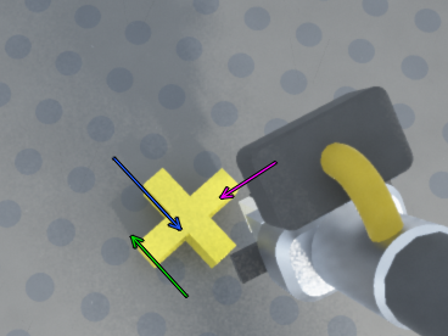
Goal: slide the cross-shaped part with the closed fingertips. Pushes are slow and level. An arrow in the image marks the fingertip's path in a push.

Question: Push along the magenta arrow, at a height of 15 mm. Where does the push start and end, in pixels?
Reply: From (275, 162) to (221, 197)

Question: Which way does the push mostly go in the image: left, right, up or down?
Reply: left

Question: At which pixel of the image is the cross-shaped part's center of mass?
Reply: (187, 219)

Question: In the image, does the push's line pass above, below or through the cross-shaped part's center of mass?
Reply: Through it

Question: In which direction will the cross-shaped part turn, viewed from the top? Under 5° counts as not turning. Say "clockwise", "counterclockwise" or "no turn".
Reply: no turn
